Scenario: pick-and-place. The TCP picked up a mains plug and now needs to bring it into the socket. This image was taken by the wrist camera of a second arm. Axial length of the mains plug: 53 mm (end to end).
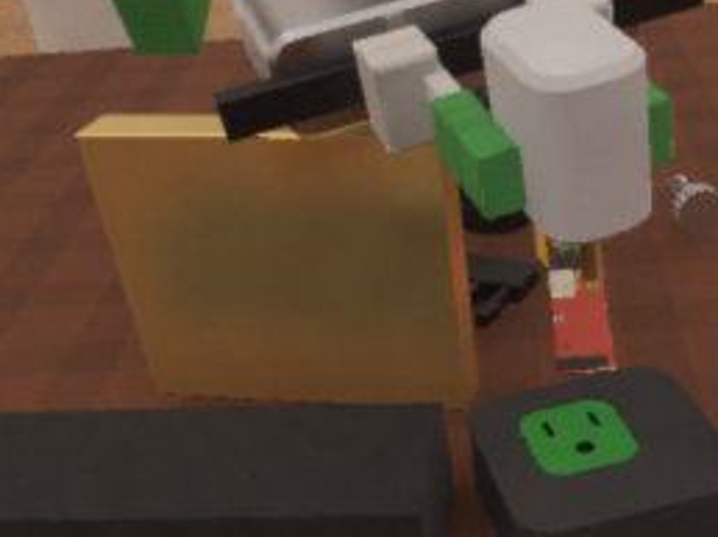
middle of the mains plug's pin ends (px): (581, 264)
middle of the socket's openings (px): (577, 434)
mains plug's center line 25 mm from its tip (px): (571, 165)
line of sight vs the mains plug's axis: 55°
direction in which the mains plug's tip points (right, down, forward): [0.12, 0.72, 0.69]
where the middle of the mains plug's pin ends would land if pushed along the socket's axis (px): (587, 452)

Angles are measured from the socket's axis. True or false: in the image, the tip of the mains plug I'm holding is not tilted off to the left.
True

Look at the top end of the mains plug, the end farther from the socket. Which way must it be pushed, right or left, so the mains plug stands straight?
Right

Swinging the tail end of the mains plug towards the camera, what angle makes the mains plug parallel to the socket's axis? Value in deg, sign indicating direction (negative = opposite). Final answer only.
-8

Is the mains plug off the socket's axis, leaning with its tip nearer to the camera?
no

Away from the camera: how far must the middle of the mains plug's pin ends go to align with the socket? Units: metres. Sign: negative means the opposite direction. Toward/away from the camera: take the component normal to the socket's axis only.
0.008

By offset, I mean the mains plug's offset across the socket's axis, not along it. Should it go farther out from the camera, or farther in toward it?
Farther out from the camera, 8 mm.

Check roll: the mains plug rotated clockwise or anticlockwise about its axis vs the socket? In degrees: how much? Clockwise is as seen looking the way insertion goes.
4° anticlockwise
